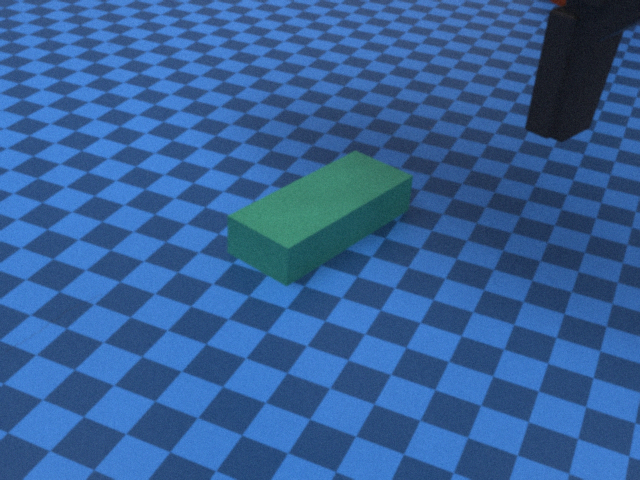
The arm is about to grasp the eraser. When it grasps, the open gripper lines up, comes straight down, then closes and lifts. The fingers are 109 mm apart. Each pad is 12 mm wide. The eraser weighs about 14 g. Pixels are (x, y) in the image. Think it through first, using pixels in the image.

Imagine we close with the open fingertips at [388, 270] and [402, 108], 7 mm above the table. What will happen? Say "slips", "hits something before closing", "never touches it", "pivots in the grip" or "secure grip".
Way in: clear.
The fingers overlap it by 6 mm from their tips.
They meet a corner or a slope.
That's too steep for friction to hold.
Answer: slips
